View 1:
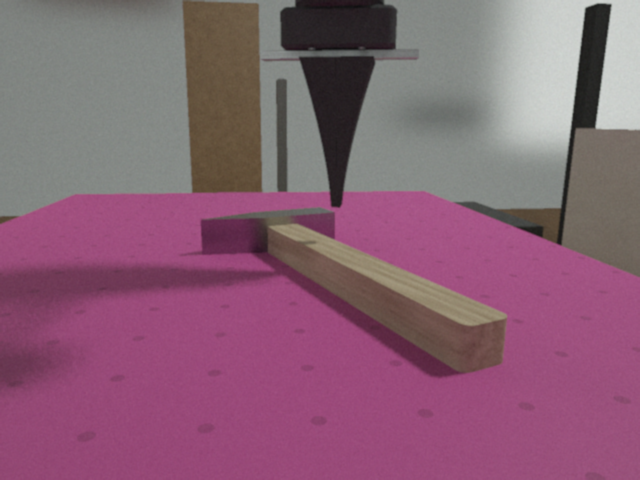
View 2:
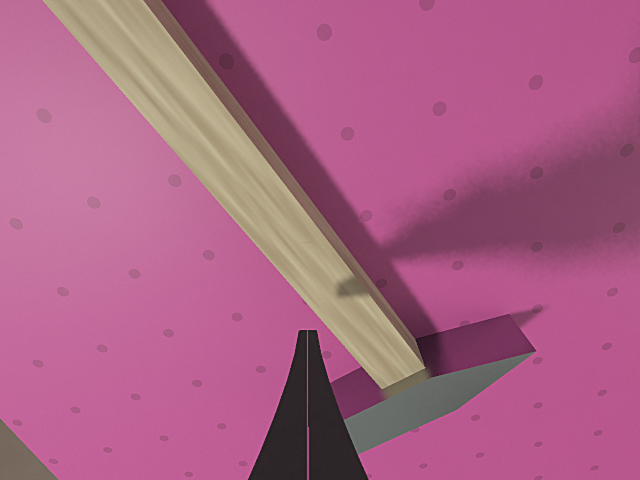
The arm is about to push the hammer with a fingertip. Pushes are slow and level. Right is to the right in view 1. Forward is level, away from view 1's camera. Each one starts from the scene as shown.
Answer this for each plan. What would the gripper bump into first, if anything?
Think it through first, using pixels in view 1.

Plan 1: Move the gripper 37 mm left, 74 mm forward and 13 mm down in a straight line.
Path of the gripper's tip: [336, 206] to [292, 207]
Height above the table: 50 mm to 38 mm
Nothing is in the way.
Answer: Nothing

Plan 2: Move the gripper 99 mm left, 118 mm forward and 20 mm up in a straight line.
Path of the gripper's tip: [336, 206] to [231, 166]
Height above the table: 50 mm to 70 mm
Nothing is in the way.
Answer: Nothing

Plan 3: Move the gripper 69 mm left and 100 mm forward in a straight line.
Path of the gripper's tip: [336, 206] to [260, 189]
Height above the table: 50 mm to 50 mm
Nothing is in the way.
Answer: Nothing
